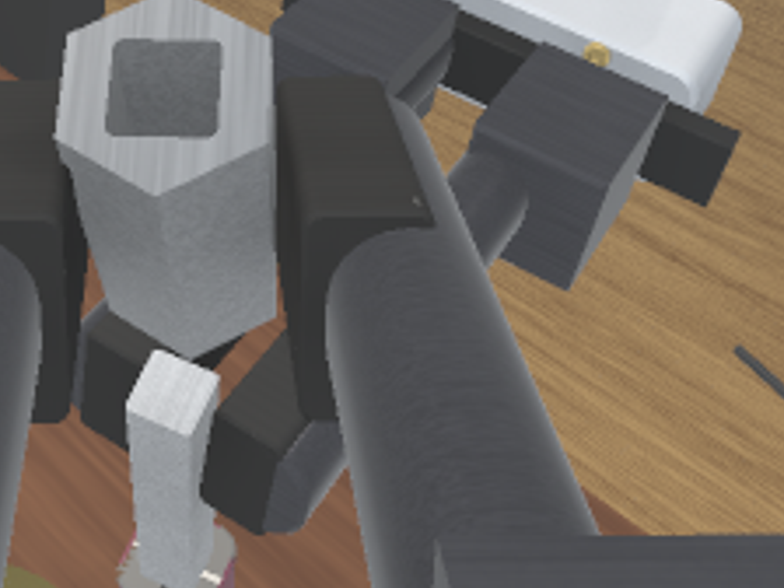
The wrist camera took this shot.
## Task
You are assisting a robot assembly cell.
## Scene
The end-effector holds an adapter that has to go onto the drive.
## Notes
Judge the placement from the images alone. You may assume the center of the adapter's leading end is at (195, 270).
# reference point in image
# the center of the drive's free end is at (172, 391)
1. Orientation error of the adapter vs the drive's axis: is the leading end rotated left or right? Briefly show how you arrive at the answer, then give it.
Leading end at (195, 270)
30 mm back along its center line: (174, 148)
If it were straight, that would be at (195, 113)
The difference has a component of 21.6 px left
At about 10.41 px/mm, that's 21.6 / 10.41 = 2.1 mm
Its back end leans asin(2.1 / 30) = 4° that way, so its leading end points right
Answer: Right
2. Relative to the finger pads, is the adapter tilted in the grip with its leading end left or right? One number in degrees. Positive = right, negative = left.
4
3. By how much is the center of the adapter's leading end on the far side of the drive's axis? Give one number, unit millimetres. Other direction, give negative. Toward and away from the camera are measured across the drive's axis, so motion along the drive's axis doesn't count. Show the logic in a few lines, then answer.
Leading end at (195, 270), drive at (172, 391)
Gap along the axis ≈ 30.3 mm
Pushed straight on, it lands at (195, 387)
Its miss has a component of 3.8 px away from the camera
Scale that way ≈ 7.12 px/mm
Offset = 3.8 / 7.12 = 0.5 mm
Answer: 0.5
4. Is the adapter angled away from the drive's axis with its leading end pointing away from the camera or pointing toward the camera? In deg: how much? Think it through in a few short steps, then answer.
Leading end at (195, 270)
30 mm back along its center line: (174, 148)
If it were straight, that would be at (195, 113)
The difference has a component of 32.8 px toward the camera
At about 8.46 px/mm, that's 32.8 / 8.46 = 3.9 mm
Its back end leans asin(3.9 / 30) = 7° that way, so its leading end points away from the camera
Answer: 7° away
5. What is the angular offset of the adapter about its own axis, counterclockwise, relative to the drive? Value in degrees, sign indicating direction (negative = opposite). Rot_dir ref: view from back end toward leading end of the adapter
21
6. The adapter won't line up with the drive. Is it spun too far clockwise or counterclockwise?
It's spun 21° too far counterclockwise.
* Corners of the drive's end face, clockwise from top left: (155, 347), (220, 375), (190, 437), (123, 408)
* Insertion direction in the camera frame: [0.02, 0.62, 0.78]
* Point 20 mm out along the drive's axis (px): (170, 318)
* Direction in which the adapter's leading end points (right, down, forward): [0.09, 0.51, 0.85]
